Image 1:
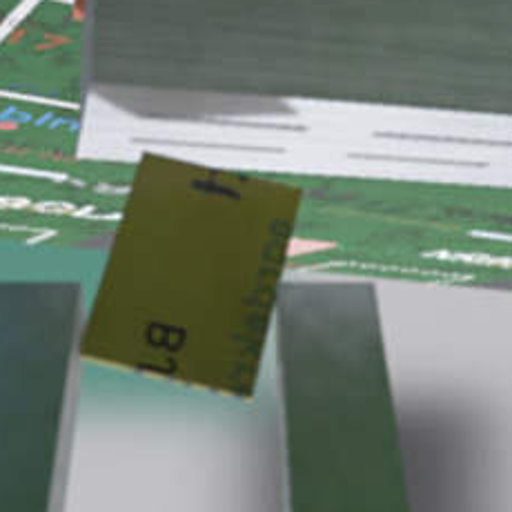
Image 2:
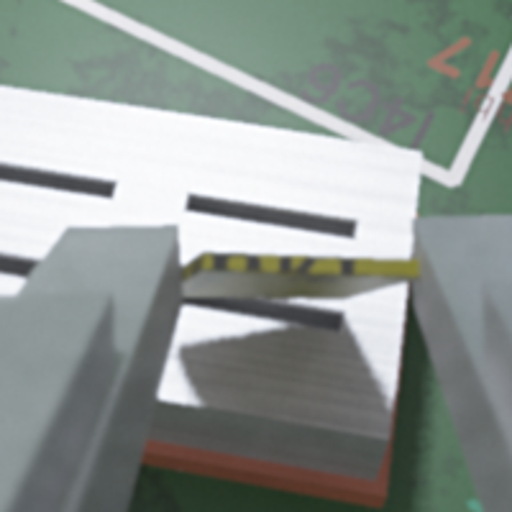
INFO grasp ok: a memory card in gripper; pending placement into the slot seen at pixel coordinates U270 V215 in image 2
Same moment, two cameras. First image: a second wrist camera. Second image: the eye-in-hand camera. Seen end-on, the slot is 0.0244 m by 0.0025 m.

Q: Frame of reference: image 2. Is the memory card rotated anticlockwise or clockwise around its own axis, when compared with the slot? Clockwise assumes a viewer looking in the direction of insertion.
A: Anticlockwise
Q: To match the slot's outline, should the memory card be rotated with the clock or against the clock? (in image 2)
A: with
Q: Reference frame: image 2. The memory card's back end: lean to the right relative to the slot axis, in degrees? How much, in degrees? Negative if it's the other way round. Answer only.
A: 13
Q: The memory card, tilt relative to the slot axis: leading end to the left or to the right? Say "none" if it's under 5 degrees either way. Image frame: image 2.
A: Left
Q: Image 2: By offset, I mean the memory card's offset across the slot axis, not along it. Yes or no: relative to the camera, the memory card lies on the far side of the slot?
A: No
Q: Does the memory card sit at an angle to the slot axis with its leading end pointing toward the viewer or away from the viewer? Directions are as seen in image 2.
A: Away
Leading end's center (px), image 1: [222, 171]
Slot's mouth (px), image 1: [208, 146]
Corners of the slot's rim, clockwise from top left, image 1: [133, 138], [284, 149], [280, 153], [131, 142]
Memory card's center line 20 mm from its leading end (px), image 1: [187, 296]
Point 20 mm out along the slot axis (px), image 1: [205, 270]
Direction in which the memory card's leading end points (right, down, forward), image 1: [0.24, -0.89, 0.39]
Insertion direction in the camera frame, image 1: [0.02, -0.99, 0.16]
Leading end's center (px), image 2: [252, 290]
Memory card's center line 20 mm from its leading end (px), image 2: [288, 275]
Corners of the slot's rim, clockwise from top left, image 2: [189, 194], [356, 221], [353, 237], [185, 210]
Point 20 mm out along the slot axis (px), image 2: [269, 153]
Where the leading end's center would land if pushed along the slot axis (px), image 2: [253, 308]
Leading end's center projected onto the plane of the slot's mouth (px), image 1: [223, 122]
